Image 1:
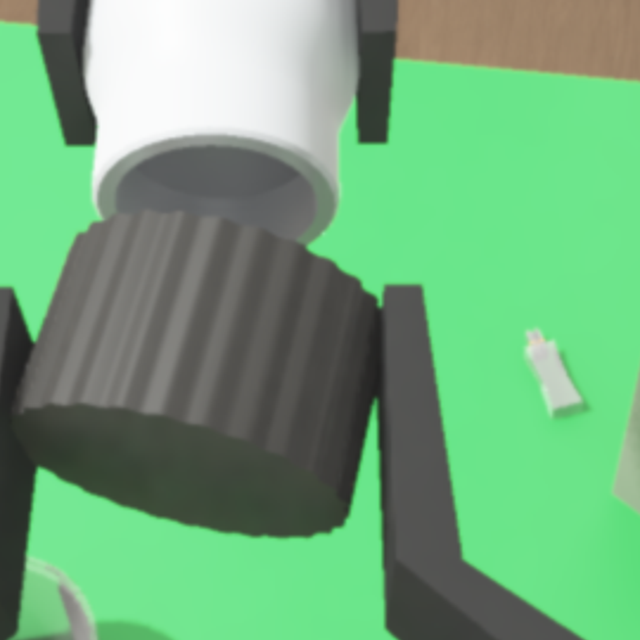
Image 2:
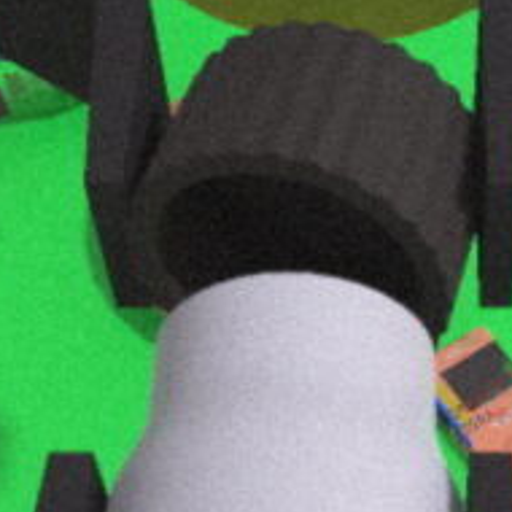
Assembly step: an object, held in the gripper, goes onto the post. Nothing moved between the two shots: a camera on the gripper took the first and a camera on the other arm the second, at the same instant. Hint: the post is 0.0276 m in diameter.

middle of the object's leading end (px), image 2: [286, 278]
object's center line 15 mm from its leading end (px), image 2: [324, 180]
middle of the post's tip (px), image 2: [295, 354]
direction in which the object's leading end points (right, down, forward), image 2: [-0.23, 0.75, -0.62]
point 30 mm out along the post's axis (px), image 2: [307, 132]

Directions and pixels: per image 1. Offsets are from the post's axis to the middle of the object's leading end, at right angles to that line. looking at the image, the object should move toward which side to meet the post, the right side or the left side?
the left side

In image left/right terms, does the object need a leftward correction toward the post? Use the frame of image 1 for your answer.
Yes
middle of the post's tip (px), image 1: [216, 206]

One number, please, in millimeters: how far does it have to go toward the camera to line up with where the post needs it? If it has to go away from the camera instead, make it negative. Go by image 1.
+1.5 mm

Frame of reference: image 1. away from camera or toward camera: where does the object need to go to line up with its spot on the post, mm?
toward camera, 1.5 mm
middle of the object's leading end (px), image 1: [228, 297]
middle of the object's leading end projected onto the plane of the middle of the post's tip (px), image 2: [281, 363]
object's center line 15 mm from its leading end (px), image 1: [190, 426]

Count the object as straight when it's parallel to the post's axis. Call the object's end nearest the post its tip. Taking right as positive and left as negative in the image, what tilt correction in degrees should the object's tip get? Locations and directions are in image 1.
-13°

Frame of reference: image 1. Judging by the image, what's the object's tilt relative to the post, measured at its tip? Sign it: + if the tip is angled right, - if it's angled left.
13°
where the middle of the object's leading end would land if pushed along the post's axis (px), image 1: [230, 214]

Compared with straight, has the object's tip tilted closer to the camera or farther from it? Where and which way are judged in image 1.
Closer to the camera.

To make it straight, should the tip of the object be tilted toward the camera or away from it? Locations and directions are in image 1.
The tip should be tilted 6° away from the camera.
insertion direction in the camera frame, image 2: [0.00, 0.82, -0.57]
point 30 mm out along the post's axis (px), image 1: [205, 458]
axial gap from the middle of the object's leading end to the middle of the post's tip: 10.8 mm
